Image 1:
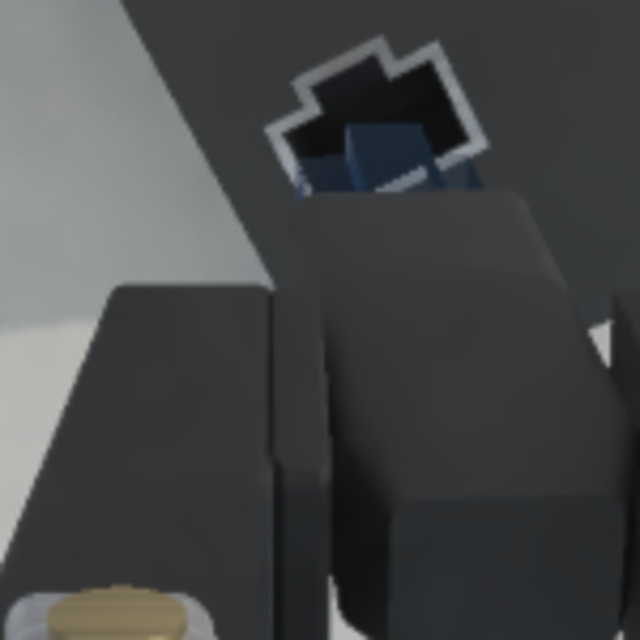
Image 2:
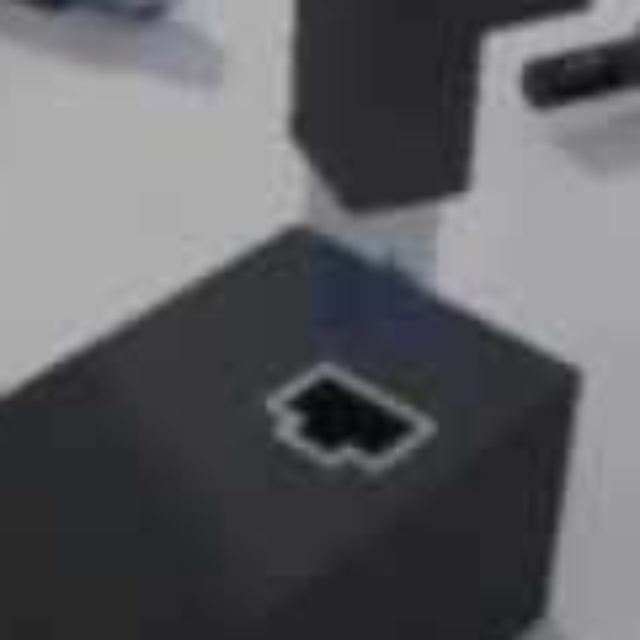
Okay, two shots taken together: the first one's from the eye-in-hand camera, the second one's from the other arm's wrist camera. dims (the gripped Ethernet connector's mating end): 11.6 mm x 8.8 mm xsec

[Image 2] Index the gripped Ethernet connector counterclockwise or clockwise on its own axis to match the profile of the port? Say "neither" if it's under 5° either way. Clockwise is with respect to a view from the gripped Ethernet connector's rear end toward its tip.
counterclockwise

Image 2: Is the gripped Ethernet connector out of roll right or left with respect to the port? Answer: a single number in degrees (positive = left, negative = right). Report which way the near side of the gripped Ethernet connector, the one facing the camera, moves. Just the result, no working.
27

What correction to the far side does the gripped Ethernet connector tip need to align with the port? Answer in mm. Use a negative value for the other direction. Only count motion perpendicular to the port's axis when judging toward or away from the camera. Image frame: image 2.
0.3

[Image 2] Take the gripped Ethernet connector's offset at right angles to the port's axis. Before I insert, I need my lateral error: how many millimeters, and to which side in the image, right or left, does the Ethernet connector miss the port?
1.0 mm, right

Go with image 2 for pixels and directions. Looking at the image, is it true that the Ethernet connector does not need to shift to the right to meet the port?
Yes
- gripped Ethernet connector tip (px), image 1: (380, 201)
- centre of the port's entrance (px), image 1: (377, 137)
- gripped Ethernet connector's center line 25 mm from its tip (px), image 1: (425, 337)
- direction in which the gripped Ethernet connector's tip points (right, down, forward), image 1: [-0.06, -0.42, 0.91]
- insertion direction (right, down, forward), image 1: [-0.04, -0.41, 0.91]
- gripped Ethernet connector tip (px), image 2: (369, 312)
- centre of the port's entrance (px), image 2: (350, 416)
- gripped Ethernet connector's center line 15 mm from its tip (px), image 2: (378, 166)
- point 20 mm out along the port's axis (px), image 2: (362, 236)
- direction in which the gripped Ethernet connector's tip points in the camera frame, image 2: [-0.08, 0.83, 0.55]
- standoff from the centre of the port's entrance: 12.2 mm
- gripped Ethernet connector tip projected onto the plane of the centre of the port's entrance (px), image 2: (361, 418)
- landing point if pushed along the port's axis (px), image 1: (367, 148)
